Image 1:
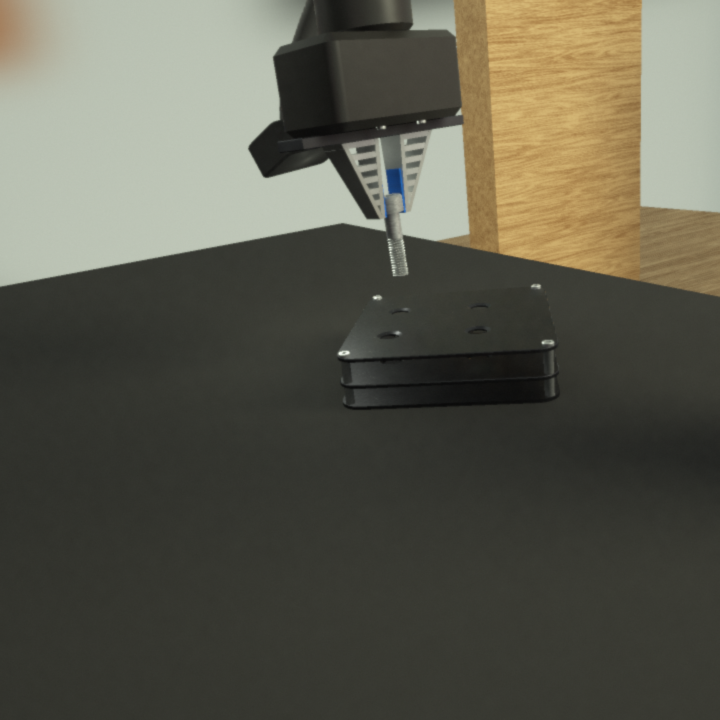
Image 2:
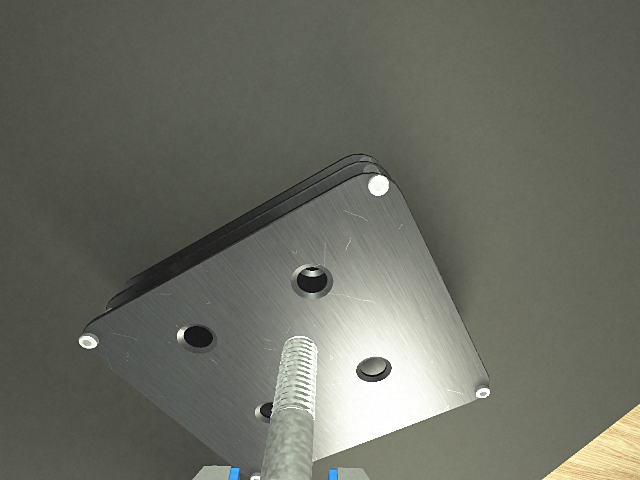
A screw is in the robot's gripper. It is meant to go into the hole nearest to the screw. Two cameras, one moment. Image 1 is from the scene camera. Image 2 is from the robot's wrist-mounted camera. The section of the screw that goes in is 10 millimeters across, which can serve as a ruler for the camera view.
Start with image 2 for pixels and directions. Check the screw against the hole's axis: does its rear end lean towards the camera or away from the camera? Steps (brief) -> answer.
Tip at [300, 347]
30 mm back along its center line: [288, 453]
If it were straight, that would be at [294, 456]
The difference has a component of 2.9 px towards the camera
At about 2.95 px/mm, that's 2.9 / 2.95 = 1.0 mm
Its rear end leans asin(1.0 / 30) = 2° that way, so its tip points away from the camera
So: Towards

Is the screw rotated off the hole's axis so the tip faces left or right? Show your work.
Tip at [300, 347]
30 mm back along its center line: [288, 453]
If it were straight, that would be at [294, 456]
The difference has a component of 5.8 px left
At about 4.94 px/mm, that's 5.8 / 4.94 = 1.2 mm
Its rear end leans asin(1.2 / 30) = 2° that way, so its tip points right
So: Right

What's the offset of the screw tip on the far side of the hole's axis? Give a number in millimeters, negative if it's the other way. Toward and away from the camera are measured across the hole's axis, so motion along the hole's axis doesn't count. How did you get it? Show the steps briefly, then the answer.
Image 2: tip at [300, 347], hole at [312, 282]
Image 1: tip at [400, 274], hole at [400, 311]
Let g be the gap along the axis, d the offset away from image 2's camera, and s the offset to the right in image 2
s ≈ -3.0 mm
In image 2 it looks 18.8 mm out along the axis: 0.55 g + 0.83 d + 0.02 s = 18.8
In image 1 it looks 22.3 mm out along the axis: 0.96 g - 0.17 d + 0.2 s = 22.3
Solving: g = 25.0 mm, d = 6.2 mm
So: 6.2

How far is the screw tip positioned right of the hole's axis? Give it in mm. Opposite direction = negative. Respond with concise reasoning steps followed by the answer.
Tip at [300, 347], hole at [312, 282]
Gap along the axis ≈ 24.8 mm
Pushed straight in, it lands at [303, 296]
Its miss has a component of 8.5 px left
Scale that way ≈ 2.85 px/mm
Offset = 8.5 / 2.85 = 3.0 mm
So: -3.0
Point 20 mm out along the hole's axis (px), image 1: [396, 280]
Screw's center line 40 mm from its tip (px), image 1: [390, 210]
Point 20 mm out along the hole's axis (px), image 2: [311, 320]
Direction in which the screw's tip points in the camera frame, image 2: [-0.01, -0.42, 0.91]
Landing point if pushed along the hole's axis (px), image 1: [404, 313]

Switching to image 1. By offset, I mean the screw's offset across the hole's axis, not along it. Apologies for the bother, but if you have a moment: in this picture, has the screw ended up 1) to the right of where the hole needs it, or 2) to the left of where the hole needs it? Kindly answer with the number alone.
1

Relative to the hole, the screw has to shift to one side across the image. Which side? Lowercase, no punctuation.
left
